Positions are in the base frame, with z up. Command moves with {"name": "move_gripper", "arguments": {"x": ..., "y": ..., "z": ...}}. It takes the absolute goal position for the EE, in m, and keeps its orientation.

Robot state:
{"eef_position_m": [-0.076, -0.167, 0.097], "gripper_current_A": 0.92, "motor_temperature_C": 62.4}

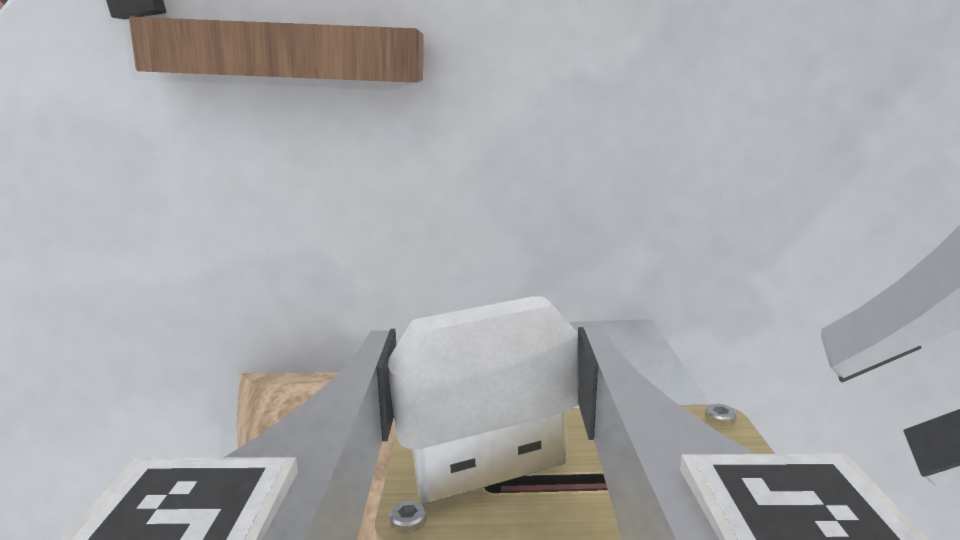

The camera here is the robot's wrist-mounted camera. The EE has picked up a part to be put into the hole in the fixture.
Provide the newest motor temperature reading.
62.4 C
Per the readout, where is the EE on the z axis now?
0.097 m
